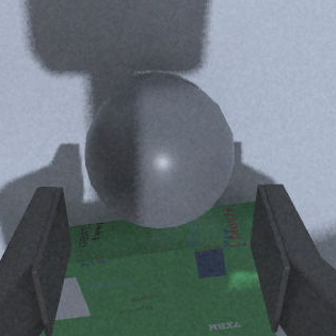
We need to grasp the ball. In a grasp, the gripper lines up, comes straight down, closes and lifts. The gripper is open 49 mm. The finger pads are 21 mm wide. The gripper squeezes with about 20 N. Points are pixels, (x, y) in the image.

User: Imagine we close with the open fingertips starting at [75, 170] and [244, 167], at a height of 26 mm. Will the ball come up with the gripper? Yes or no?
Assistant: Yes
